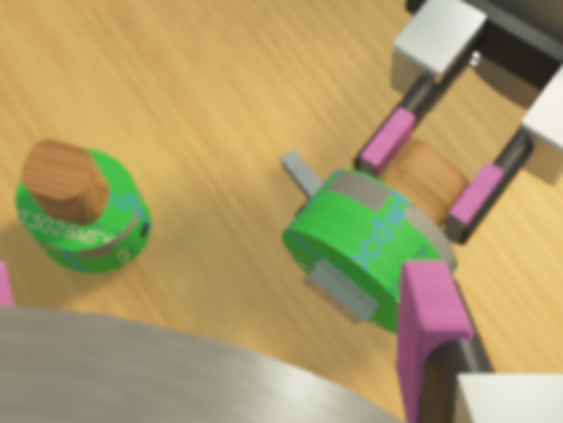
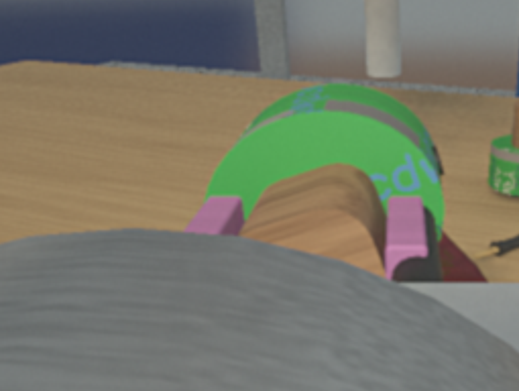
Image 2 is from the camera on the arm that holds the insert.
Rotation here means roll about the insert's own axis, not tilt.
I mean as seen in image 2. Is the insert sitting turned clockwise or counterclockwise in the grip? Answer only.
Counterclockwise
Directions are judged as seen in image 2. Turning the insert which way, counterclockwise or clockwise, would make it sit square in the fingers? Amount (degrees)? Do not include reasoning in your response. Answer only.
Clockwise, 18.5 degrees
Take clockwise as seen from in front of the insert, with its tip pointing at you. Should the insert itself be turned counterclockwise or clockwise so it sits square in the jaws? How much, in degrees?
Counterclockwise, 18.5 degrees
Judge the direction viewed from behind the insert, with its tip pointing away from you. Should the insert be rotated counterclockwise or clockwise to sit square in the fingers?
Clockwise
